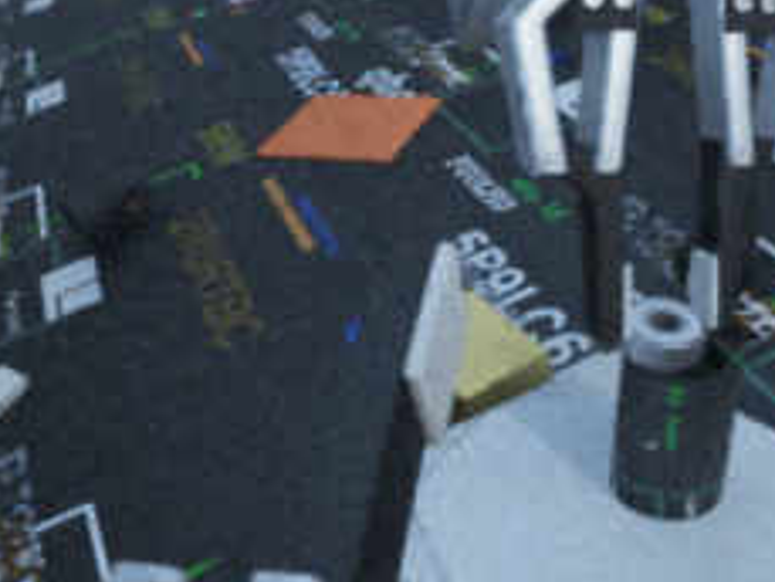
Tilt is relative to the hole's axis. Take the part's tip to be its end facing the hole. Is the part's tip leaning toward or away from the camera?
It's leaning away from the camera.
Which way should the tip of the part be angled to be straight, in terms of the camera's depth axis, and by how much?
Toward the camera, 6°
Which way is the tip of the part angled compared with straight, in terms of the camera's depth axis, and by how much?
Away from the camera, 6°
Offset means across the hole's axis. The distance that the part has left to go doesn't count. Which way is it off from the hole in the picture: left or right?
Left
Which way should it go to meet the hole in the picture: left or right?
Right
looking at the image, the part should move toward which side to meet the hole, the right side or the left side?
the right side
